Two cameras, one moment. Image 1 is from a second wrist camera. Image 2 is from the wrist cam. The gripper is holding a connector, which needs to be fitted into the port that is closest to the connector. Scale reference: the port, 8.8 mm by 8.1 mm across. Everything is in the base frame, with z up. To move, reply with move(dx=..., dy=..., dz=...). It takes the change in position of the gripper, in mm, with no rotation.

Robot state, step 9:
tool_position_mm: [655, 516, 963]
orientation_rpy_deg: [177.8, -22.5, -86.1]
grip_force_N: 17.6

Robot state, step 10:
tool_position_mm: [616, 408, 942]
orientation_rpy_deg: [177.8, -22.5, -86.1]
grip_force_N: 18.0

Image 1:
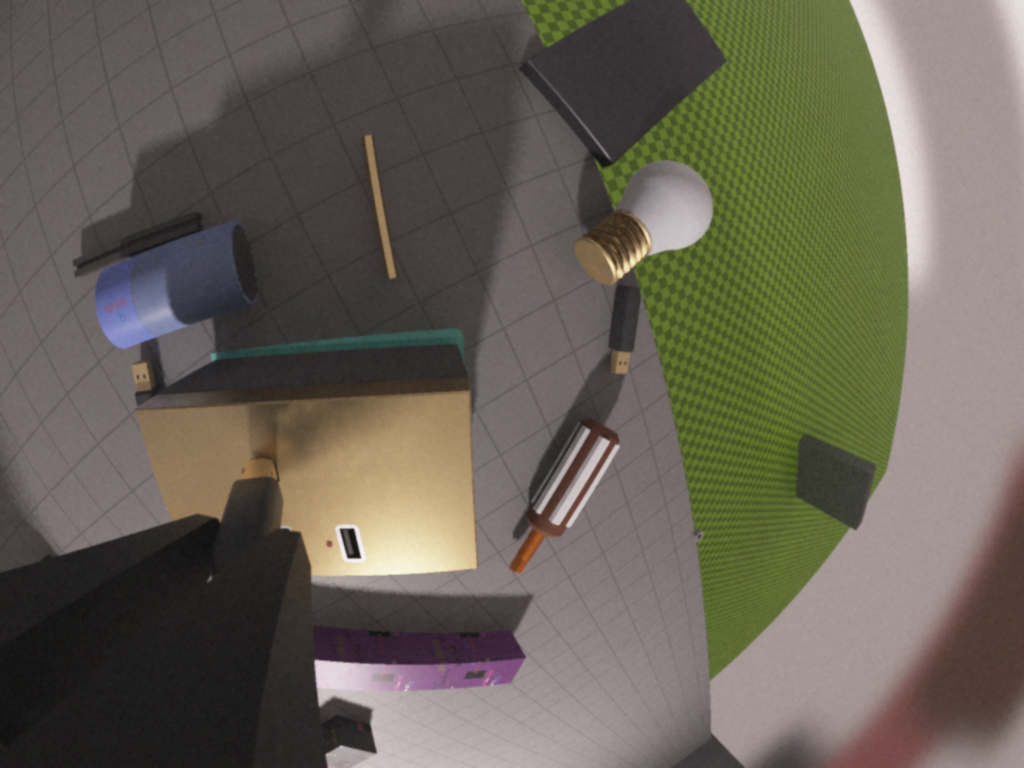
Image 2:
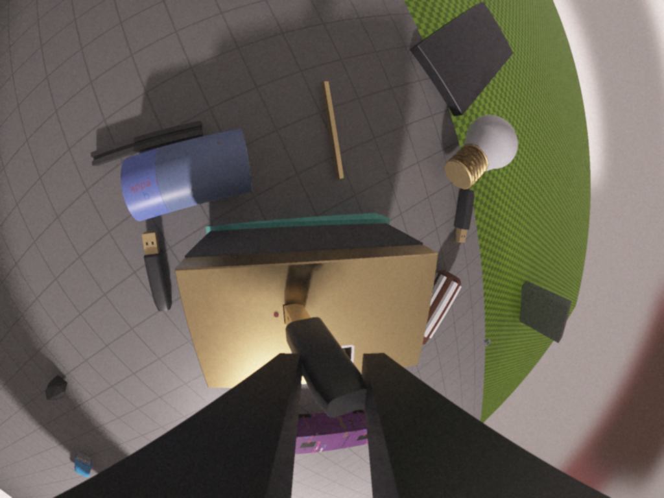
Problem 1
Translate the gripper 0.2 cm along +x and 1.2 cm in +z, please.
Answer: move(dx=2, dy=0, dz=12)
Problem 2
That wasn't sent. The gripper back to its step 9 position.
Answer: move(dx=39, dy=108, dz=21)
